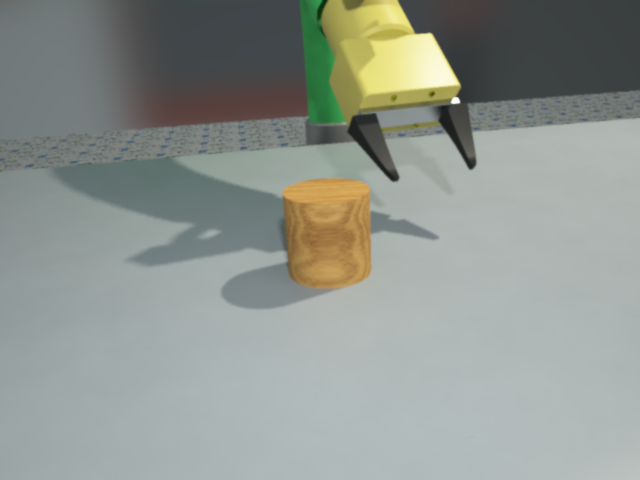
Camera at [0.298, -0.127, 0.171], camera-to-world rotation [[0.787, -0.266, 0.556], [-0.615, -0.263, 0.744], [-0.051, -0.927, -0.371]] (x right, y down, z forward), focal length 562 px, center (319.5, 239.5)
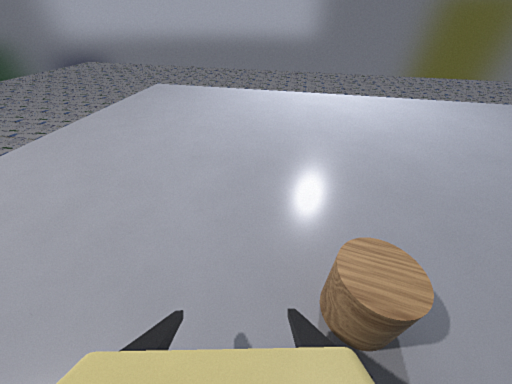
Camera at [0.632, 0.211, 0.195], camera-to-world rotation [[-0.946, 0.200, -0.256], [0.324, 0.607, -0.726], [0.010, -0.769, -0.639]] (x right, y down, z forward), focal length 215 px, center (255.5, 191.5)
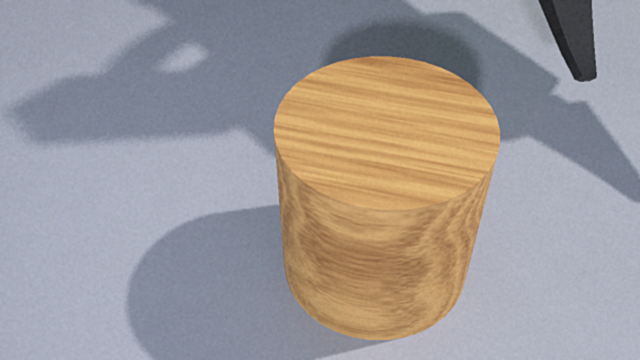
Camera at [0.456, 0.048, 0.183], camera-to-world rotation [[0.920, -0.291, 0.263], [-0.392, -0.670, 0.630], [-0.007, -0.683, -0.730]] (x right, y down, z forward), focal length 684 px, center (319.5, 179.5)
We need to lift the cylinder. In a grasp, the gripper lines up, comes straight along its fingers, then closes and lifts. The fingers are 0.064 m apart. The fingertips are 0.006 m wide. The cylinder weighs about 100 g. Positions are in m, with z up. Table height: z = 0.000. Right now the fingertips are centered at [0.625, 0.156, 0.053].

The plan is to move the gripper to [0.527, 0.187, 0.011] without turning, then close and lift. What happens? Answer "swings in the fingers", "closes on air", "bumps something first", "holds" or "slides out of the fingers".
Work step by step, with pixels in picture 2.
Open fingertips: [332, 333] and [416, 331]
Their height above the table: 0.011 m
Way in: clear.
The fingers overlap it by 0.014 m from their tips.
They meet a corner or a slope.
That's too steep for friction to hold.
Answer: slides out of the fingers

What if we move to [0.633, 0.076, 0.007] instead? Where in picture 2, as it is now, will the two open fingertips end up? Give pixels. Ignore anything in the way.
[178, 254] and [242, 254]

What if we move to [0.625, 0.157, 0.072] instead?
[176, 300] and [291, 299]

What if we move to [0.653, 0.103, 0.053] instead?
[139, 255] and [224, 254]

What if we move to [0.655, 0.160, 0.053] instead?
[129, 339] and [242, 337]

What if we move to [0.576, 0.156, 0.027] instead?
[258, 305] and [343, 303]

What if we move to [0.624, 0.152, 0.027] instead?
[192, 322] and [282, 320]

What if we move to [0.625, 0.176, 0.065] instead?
[181, 345] and [307, 342]
